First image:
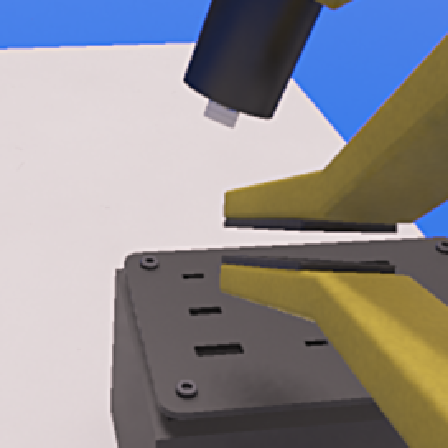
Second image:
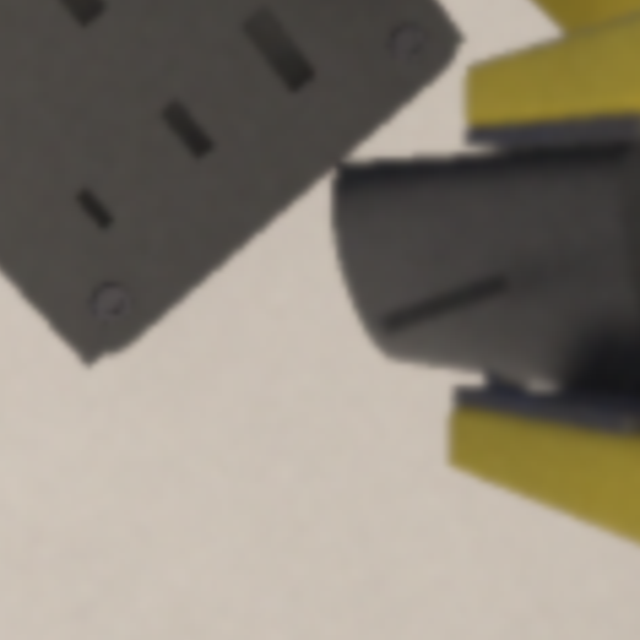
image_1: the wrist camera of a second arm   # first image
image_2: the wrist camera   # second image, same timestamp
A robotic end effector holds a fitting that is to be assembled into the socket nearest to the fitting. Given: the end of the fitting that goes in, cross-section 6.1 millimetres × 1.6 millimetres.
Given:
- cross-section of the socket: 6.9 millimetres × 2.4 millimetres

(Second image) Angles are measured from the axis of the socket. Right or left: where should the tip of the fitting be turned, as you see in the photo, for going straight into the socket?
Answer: right
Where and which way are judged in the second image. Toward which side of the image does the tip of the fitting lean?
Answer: Left
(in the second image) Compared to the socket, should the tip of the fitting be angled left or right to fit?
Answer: Right.
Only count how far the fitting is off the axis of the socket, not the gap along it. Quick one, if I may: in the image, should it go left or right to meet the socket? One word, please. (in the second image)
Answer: left
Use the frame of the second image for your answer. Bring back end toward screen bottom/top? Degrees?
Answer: Toward screen bottom, 16°
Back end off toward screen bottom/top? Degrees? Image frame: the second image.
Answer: Toward screen top, 16°
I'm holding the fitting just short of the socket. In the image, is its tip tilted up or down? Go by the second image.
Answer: Down
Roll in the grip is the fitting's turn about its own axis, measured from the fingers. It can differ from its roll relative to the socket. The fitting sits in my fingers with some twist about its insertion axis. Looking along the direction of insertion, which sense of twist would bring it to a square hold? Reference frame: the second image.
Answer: Clockwise
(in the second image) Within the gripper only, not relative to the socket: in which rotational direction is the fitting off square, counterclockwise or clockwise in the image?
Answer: Counterclockwise
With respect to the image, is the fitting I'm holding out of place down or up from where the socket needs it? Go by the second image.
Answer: down
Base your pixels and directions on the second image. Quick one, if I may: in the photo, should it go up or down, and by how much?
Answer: Up, 1 mm
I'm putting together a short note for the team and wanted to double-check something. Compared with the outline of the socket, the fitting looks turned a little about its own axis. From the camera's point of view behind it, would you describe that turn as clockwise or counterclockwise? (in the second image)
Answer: Clockwise
